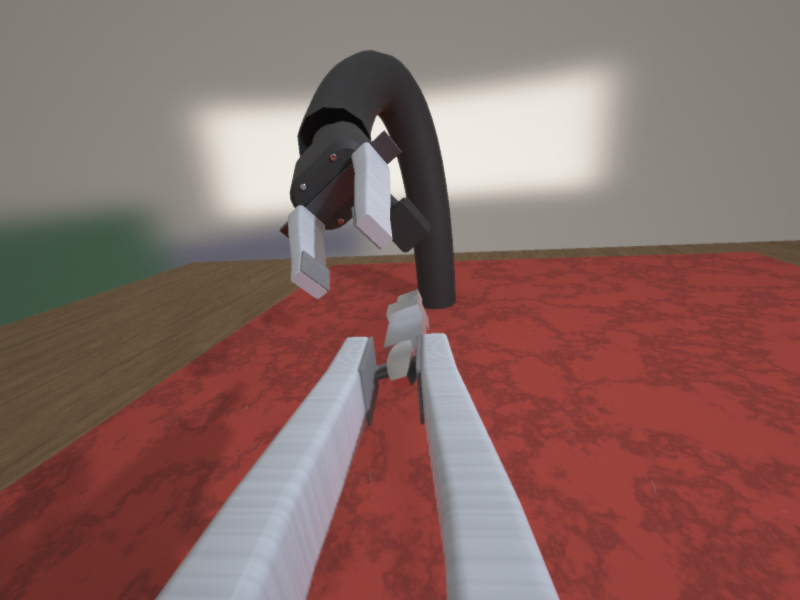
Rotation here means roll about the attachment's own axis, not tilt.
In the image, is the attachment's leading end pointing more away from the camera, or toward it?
away
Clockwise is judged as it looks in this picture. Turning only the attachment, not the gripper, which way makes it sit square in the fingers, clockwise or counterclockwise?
clockwise
